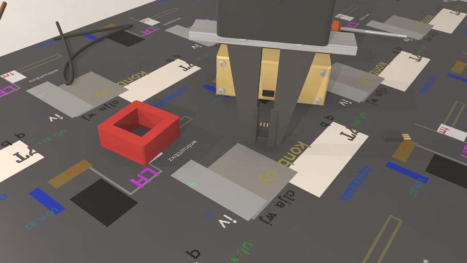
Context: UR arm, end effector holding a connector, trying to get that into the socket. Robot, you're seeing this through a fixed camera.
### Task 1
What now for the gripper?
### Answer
It's lined up and straight, so slide it straight in.
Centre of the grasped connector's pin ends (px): (264, 123)
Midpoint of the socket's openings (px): (268, 94)
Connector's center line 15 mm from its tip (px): (262, 134)
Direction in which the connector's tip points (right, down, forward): [0.14, -0.59, 0.80]
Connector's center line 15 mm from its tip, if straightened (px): (262, 134)
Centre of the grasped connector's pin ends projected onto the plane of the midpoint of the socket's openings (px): (268, 93)
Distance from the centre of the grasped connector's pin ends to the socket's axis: 0.2 mm
